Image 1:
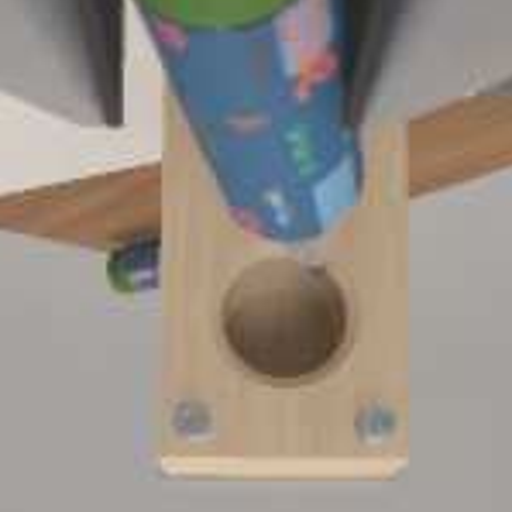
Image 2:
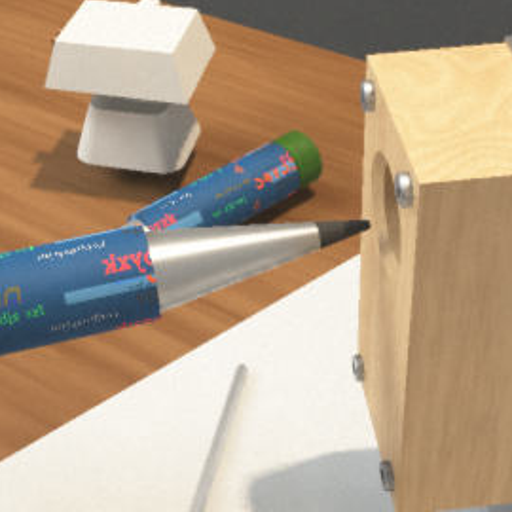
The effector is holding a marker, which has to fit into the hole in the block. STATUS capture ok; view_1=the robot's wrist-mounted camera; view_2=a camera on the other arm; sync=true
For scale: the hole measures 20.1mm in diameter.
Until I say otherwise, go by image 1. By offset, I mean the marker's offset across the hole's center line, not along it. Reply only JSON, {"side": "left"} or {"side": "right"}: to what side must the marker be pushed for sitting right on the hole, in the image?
{"side": "left"}
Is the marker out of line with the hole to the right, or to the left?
right
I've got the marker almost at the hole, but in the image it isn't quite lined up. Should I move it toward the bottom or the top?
bottom
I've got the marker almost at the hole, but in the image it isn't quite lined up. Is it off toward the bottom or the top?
top
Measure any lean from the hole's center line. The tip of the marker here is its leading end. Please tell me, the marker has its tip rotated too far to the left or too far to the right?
Too far to the right.
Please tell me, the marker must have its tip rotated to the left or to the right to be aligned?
To the left.
